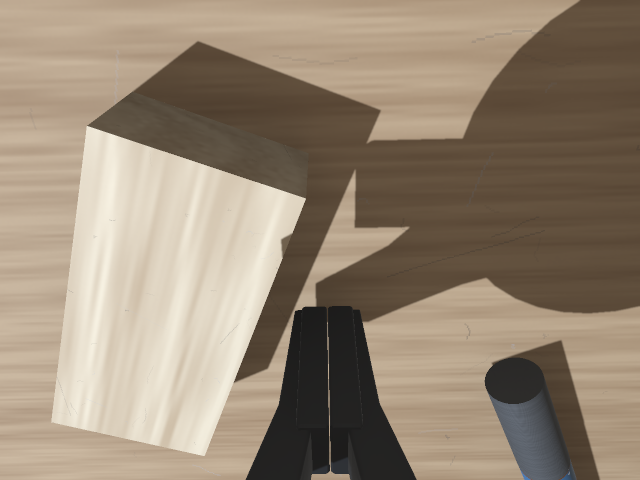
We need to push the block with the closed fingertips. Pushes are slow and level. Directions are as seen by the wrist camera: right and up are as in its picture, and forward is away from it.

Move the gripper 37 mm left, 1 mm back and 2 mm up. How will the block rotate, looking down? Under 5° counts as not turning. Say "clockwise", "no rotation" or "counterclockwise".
clockwise
